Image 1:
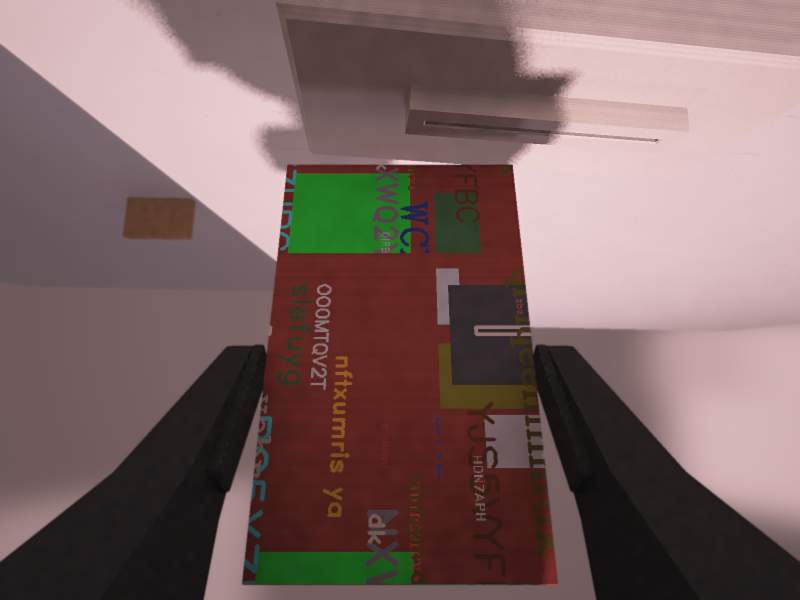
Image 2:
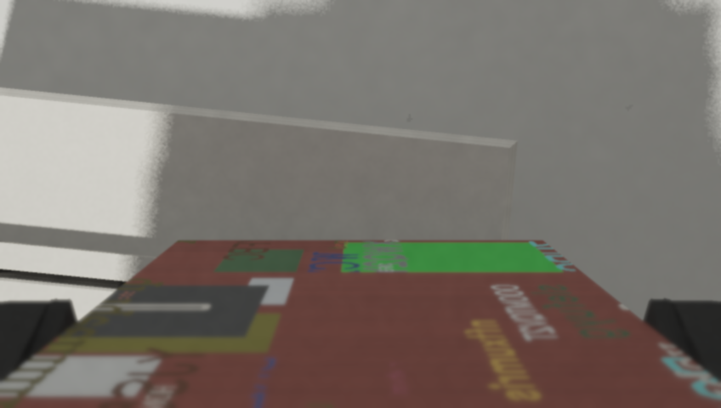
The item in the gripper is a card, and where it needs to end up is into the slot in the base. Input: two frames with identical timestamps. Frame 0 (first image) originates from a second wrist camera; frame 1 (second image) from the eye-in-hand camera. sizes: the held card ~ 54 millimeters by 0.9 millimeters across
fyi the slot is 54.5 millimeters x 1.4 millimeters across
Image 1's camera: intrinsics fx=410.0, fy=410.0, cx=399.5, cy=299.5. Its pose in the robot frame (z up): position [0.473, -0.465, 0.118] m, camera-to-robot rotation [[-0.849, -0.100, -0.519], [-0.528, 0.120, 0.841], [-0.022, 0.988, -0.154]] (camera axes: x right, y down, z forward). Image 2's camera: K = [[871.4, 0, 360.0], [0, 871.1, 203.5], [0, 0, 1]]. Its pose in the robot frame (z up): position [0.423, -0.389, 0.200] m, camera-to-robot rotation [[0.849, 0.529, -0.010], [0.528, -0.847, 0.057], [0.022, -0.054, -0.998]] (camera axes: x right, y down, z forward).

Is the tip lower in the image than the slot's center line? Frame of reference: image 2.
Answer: No

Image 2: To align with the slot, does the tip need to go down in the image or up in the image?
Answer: Down

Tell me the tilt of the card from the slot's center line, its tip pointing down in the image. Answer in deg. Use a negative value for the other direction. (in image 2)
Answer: -10

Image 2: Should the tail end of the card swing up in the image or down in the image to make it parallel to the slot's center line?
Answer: Up

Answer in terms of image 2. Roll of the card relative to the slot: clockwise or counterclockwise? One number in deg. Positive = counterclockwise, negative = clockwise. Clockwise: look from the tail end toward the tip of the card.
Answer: +6

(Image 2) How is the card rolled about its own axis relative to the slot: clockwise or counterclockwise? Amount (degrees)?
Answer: 6° counterclockwise

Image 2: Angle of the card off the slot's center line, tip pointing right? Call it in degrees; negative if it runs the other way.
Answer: +1

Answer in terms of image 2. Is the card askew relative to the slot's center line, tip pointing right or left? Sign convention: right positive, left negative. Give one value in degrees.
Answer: +1
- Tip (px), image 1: (399, 165)
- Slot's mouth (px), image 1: (544, 133)
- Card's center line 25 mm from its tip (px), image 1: (399, 260)
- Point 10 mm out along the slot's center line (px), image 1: (546, 174)
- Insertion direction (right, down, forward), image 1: [0.02, -0.99, 0.15]
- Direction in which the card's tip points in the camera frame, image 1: [0.00, -0.94, 0.33]
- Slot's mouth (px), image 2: (147, 287)
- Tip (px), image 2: (360, 242)
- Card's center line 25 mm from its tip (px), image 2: (360, 278)
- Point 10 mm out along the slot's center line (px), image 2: (131, 290)
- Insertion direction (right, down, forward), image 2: [-0.02, 0.05, 1.00]
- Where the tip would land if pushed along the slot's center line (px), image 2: (359, 242)
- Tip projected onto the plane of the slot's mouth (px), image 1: (400, 146)
